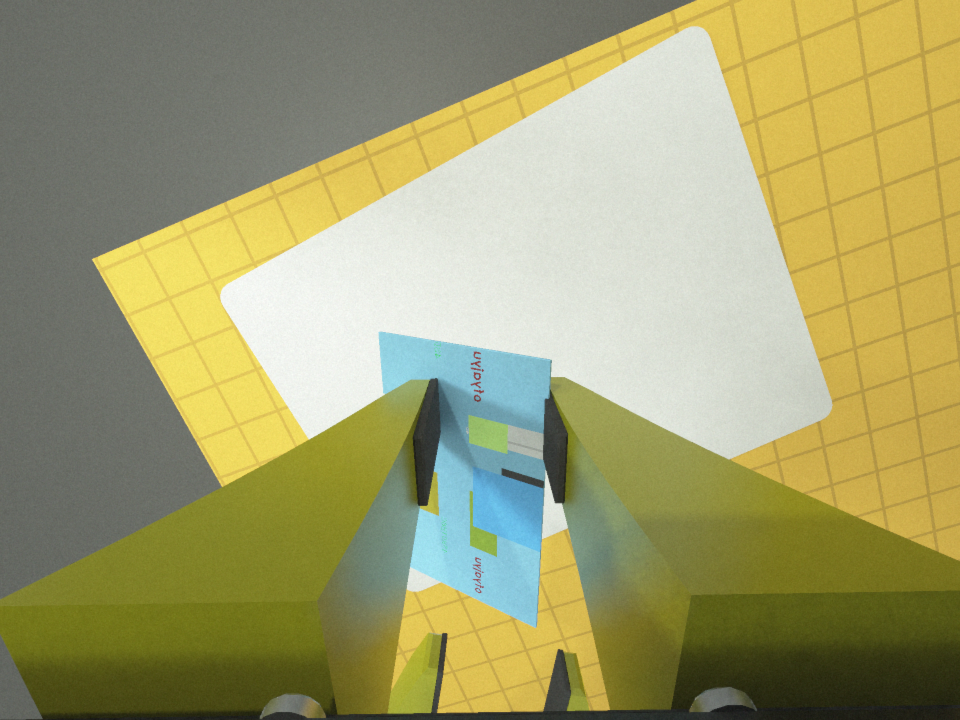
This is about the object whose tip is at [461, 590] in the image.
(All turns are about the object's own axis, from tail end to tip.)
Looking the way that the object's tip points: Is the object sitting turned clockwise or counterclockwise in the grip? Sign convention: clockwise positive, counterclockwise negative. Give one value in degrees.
+30
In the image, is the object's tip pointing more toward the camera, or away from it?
Away
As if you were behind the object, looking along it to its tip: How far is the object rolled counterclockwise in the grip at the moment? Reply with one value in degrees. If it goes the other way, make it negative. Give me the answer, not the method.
-30
